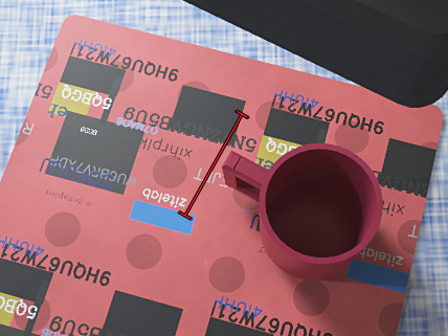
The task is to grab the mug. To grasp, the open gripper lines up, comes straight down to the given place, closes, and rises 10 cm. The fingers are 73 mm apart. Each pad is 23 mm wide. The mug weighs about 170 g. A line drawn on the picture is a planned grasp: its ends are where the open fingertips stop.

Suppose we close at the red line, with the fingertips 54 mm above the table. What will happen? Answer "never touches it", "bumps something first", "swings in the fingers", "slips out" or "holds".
holds
